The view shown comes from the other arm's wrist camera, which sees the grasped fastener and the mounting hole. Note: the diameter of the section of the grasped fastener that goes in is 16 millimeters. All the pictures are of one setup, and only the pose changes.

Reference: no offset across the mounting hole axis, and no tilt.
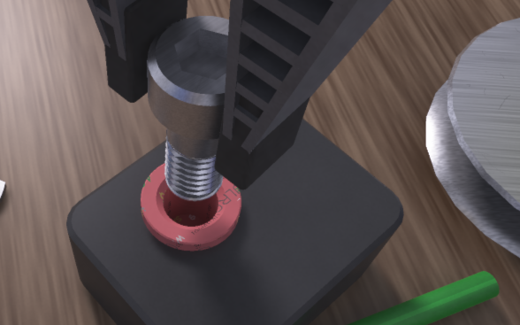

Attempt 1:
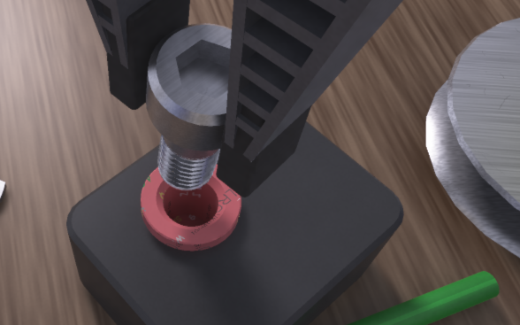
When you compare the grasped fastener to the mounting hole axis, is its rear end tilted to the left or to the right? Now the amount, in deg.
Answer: Right, 4°
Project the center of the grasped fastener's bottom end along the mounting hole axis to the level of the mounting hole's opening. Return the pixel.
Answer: [183, 185]
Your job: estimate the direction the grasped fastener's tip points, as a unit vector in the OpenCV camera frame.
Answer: [-0.04, 0.35, 0.93]

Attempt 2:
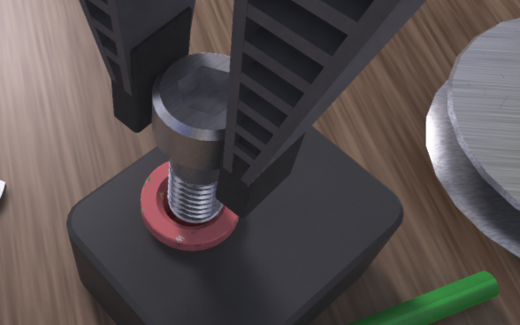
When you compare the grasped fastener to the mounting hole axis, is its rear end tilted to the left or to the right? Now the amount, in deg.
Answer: 0°
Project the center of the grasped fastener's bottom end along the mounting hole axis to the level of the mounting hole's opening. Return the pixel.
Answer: [194, 203]
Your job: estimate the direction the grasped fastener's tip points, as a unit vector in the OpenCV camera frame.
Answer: [0.01, 0.49, 0.87]

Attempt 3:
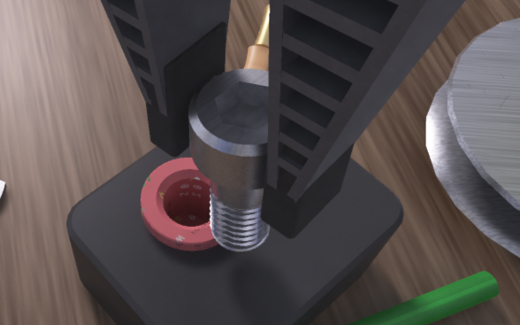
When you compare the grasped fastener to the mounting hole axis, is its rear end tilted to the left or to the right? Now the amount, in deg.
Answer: Left, 6°
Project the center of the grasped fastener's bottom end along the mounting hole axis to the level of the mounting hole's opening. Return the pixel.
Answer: [237, 237]
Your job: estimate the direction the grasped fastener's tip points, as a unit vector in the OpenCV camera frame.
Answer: [0.09, 0.57, 0.82]

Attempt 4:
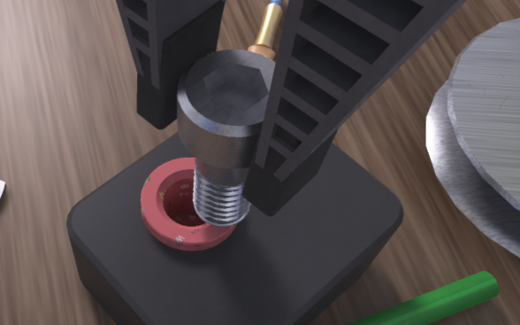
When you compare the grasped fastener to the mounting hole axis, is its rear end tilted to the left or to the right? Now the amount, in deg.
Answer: Left, 2°
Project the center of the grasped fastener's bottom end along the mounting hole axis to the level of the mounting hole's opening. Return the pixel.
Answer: [219, 212]
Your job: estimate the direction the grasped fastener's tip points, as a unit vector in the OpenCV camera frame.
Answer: [0.04, 0.52, 0.85]

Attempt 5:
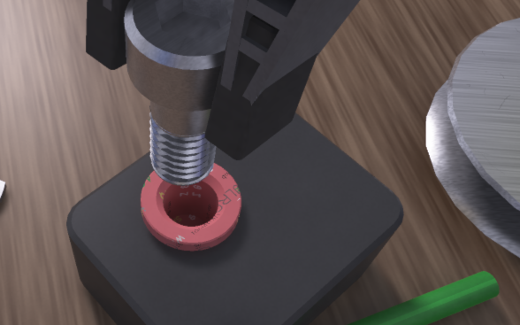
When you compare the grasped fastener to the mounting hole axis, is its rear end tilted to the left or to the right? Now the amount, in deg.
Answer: 0°
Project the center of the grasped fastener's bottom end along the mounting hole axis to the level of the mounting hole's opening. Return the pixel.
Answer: [177, 211]
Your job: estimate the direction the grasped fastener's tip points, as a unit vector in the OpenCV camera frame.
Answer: [0.02, 0.50, 0.87]

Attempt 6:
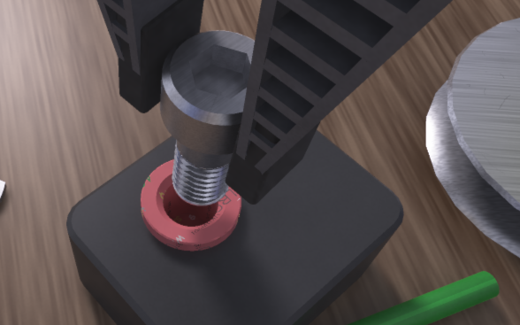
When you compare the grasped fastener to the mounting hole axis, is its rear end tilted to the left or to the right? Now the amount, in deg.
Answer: Right, 2°
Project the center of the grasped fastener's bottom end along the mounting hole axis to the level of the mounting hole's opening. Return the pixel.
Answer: [197, 198]
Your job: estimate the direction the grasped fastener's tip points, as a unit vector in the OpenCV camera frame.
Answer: [-0.01, 0.44, 0.90]

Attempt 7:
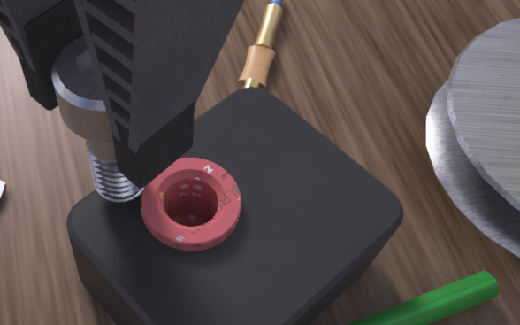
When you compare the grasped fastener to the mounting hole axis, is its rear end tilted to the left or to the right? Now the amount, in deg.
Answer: Left, 2°
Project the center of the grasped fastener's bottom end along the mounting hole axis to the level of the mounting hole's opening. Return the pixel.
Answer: [120, 181]
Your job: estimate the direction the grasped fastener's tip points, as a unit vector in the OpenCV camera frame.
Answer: [0.04, 0.52, 0.85]
